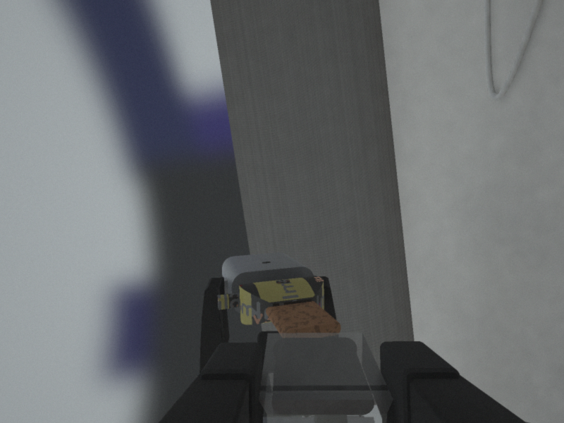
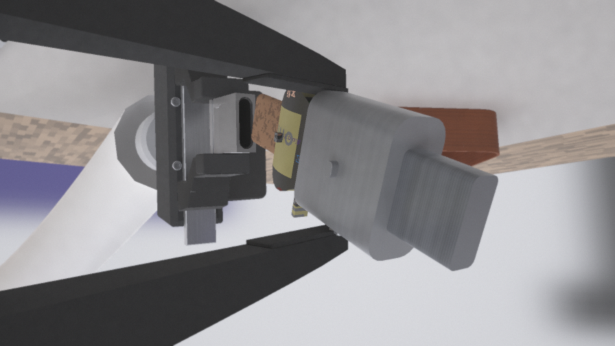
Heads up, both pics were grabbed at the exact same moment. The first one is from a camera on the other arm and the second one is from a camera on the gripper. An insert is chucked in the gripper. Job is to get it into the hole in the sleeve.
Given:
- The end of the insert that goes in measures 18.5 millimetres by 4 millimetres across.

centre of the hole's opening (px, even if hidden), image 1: [315, 349]
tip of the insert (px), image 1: [313, 332]
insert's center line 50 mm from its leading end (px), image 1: [270, 285]
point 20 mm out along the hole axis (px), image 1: [310, 315]
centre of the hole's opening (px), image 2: [246, 123]
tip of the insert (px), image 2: [258, 118]
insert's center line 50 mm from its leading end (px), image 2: [339, 157]
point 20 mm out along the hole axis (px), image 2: [272, 118]
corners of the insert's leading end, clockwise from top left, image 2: [257, 94], [266, 95], [259, 140], [250, 140]
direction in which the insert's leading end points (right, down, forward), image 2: [-0.54, -0.32, 0.77]
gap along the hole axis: 14.2 mm
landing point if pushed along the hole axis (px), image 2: [240, 121]
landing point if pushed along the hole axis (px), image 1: [317, 359]

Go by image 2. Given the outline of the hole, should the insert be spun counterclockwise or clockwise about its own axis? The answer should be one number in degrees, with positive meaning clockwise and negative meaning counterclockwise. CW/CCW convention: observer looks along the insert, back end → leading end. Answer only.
0

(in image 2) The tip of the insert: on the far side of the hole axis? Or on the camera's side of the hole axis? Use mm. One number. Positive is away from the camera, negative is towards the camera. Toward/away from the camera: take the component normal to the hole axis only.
-2.5

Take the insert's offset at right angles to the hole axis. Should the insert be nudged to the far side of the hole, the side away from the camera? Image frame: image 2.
Yes

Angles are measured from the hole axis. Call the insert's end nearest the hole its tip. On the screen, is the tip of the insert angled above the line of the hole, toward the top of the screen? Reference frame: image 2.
Yes

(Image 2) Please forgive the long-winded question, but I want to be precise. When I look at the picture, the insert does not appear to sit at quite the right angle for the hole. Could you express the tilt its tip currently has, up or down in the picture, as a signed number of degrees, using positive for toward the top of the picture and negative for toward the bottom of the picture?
+17°

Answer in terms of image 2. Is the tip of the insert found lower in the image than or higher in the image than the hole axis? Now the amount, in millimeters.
higher, 1.1 mm

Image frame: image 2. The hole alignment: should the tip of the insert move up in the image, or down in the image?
down

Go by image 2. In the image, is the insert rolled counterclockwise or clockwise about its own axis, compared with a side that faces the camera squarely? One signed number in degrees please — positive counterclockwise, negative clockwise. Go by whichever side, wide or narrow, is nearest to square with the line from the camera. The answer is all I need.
20

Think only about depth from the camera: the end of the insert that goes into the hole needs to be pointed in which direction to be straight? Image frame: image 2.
Toward the camera
